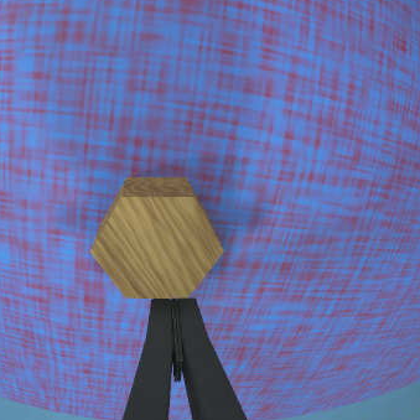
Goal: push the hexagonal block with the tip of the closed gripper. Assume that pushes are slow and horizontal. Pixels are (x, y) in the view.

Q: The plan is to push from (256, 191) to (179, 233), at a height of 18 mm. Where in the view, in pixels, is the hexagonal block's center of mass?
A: (156, 237)

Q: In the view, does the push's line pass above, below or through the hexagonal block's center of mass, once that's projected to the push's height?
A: Through it

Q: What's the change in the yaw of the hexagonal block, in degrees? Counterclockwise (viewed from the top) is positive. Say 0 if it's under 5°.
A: 0
